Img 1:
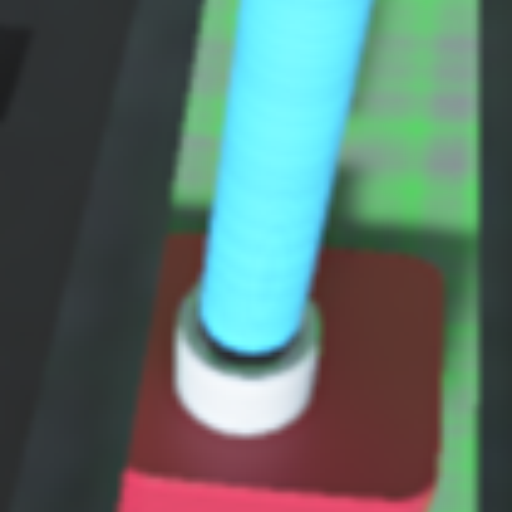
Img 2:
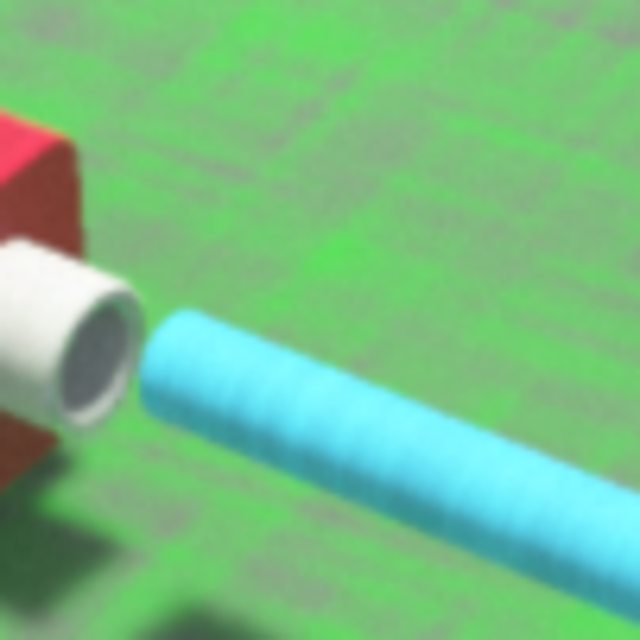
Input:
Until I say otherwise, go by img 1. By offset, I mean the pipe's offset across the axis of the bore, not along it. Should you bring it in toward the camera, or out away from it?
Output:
Out away from it
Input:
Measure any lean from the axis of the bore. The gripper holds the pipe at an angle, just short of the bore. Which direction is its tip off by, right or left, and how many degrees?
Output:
Left, 2 degrees
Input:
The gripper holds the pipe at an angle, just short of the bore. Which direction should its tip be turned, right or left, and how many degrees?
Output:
Right, 2 degrees
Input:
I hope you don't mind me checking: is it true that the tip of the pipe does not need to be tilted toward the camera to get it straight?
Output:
No
